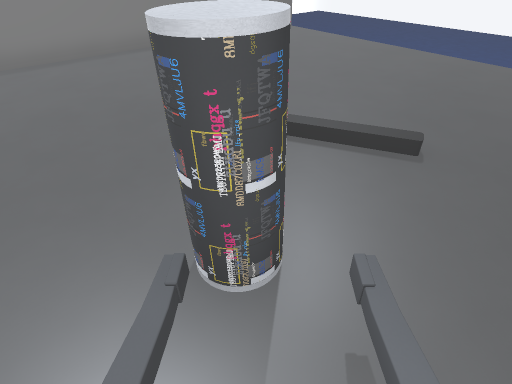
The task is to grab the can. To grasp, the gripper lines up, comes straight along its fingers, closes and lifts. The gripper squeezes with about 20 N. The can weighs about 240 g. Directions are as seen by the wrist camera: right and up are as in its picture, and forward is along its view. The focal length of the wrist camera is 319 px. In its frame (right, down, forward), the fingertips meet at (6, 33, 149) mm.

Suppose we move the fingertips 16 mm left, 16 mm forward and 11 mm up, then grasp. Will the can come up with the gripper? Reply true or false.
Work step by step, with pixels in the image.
Open fingertips: (163, 235) and (309, 235)
Their height above the table: 34 mm
Way in: clear.
The fingers overlap it by 10 mm from their tips.
They meet a corner or a slope.
That's too steep for friction to hold.
Answer: false

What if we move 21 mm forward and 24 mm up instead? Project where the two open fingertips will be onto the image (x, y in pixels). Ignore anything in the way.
(196, 209) and (338, 208)

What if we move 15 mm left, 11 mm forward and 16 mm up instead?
(161, 226) and (313, 226)

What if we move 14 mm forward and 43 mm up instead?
(193, 172) and (342, 171)

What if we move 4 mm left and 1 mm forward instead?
(179, 261) and (340, 262)
